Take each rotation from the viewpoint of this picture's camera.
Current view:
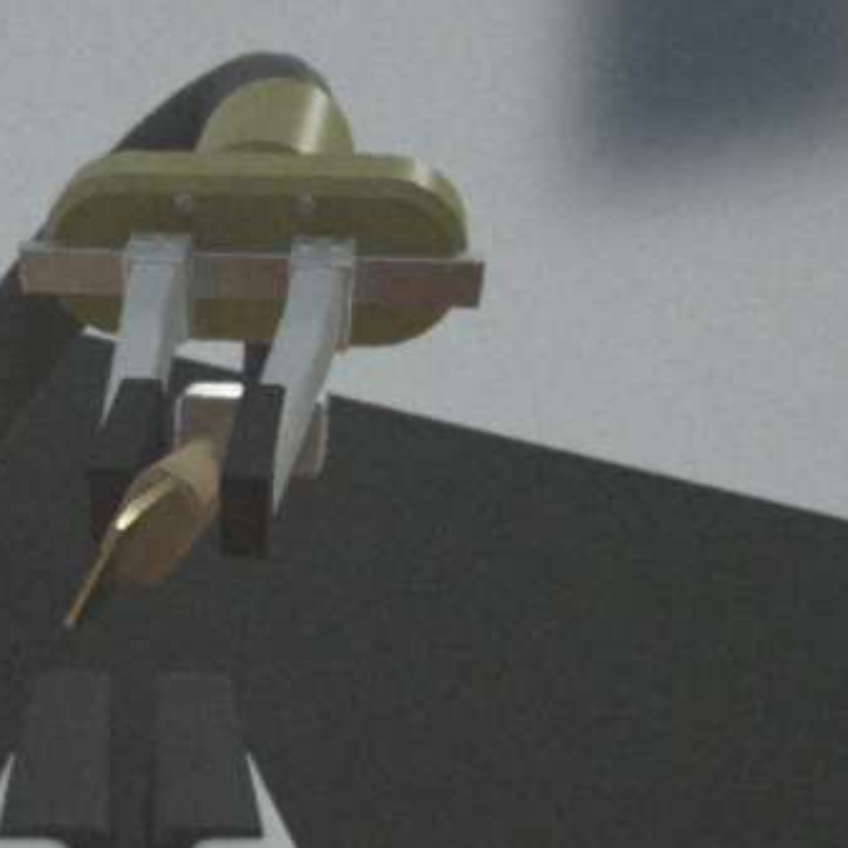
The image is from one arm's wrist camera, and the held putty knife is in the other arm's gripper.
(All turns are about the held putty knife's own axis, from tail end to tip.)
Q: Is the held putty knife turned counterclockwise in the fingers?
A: No
